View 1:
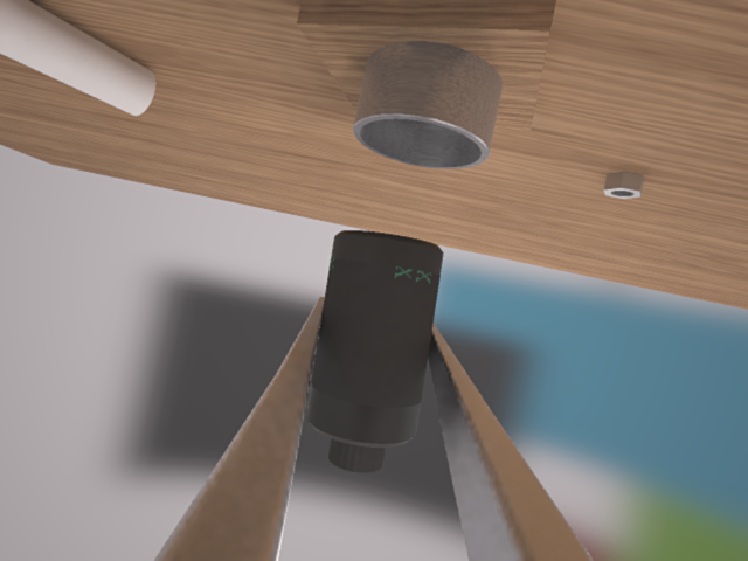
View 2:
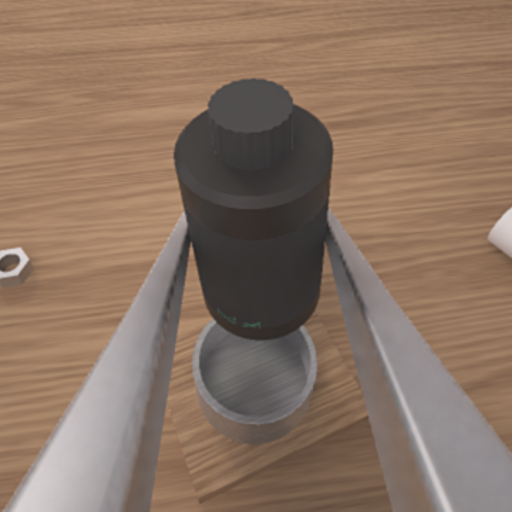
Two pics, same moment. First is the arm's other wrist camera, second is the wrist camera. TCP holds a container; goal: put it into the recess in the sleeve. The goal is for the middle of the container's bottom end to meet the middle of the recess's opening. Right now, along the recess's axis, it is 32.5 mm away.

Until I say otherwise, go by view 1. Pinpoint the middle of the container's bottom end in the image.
(389, 239)
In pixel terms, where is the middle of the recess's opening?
(419, 146)
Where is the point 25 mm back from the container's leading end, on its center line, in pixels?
(379, 307)
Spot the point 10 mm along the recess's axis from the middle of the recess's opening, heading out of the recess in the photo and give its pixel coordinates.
(413, 174)
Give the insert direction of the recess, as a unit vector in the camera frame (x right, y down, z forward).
[0.21, -0.98, 0.02]
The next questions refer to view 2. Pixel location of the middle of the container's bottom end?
(261, 287)
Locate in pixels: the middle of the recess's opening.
(254, 357)
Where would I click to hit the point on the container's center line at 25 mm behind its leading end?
(259, 245)
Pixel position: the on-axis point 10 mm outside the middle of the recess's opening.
(255, 345)
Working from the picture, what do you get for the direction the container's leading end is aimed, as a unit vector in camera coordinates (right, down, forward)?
[0.04, 0.69, 0.72]
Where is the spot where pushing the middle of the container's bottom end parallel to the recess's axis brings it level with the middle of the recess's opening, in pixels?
(259, 332)
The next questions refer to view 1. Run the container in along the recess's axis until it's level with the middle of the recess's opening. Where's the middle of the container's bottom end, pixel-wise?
(407, 153)
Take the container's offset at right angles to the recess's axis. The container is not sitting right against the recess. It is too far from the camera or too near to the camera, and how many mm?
Too far from the camera, by 9.9 mm.
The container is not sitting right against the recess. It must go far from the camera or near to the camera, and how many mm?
Near to the camera, by 9.9 mm.
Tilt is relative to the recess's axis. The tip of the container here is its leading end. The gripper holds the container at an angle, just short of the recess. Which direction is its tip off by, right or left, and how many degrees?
Left, 3.1 degrees
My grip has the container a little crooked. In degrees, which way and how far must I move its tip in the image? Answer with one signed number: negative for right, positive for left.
-3.1°
